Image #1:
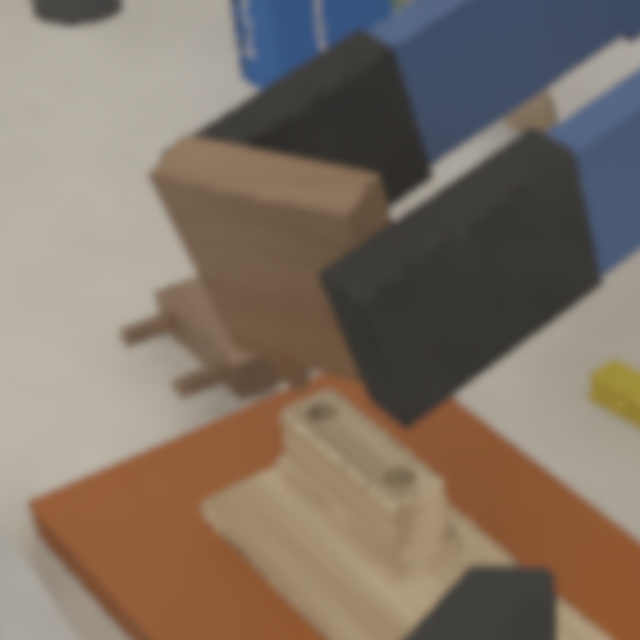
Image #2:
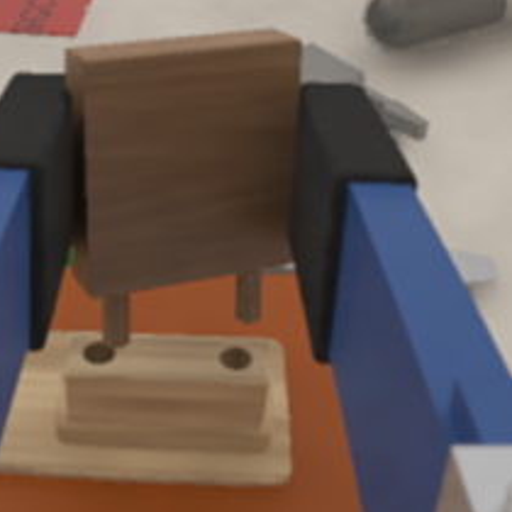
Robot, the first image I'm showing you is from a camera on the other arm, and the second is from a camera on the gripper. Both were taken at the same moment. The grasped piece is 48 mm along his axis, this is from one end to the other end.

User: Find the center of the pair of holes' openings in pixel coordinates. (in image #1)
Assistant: [359, 444]

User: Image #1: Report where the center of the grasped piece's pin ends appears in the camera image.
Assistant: [355, 399]

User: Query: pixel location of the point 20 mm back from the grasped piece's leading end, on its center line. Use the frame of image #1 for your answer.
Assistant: [319, 315]

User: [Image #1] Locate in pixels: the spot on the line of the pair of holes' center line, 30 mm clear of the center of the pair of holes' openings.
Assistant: [343, 294]

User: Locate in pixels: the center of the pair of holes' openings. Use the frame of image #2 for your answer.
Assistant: [167, 356]

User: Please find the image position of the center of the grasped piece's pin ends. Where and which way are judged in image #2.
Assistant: [183, 331]

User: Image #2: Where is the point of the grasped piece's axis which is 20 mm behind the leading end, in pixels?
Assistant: [185, 219]

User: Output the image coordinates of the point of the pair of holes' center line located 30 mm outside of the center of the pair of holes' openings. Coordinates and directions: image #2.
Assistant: [173, 216]

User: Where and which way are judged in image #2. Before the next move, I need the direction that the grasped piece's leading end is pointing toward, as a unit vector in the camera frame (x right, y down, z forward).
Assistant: [0.05, 0.96, 0.28]

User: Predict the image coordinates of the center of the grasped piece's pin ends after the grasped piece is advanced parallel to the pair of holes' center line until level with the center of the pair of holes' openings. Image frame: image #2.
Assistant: [181, 362]

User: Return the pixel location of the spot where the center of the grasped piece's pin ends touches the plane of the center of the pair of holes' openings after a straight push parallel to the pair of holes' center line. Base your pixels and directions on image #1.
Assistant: [358, 433]

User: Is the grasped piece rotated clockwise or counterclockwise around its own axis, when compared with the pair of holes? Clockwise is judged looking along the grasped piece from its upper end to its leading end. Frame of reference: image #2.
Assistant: Counterclockwise

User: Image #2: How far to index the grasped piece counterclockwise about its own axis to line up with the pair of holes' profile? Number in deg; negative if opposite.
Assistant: -23

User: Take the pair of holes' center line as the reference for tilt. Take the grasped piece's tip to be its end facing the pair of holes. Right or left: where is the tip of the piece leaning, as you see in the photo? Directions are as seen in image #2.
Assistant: right

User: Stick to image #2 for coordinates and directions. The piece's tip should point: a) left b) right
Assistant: a

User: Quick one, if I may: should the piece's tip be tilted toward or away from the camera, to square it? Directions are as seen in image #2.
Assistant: Away

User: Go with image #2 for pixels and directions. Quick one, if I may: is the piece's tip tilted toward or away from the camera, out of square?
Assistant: Toward

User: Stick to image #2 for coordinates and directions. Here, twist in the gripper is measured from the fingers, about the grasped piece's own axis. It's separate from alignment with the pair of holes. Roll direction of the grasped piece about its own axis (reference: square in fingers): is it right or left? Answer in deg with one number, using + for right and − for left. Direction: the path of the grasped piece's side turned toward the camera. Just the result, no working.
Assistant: 23
